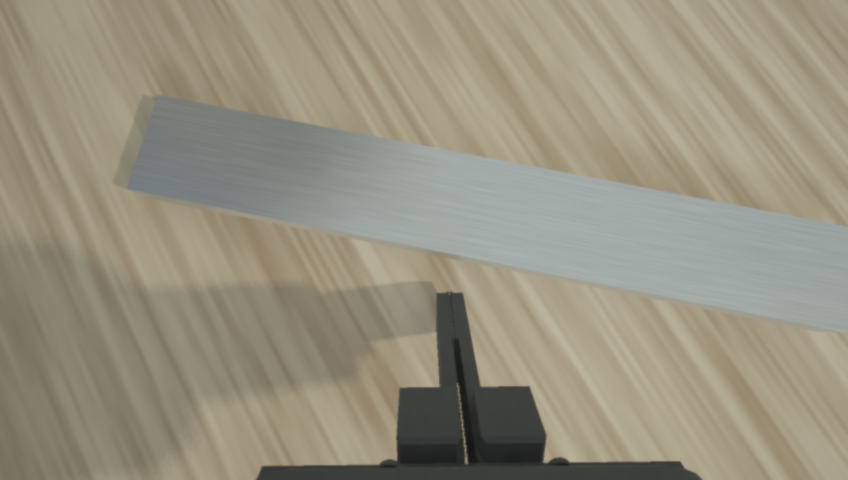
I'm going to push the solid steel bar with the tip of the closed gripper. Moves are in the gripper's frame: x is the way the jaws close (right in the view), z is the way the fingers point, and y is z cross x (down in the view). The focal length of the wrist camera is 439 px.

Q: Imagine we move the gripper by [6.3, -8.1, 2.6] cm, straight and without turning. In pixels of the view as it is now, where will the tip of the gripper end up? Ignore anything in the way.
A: [615, 85]

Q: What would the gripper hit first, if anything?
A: The solid steel bar
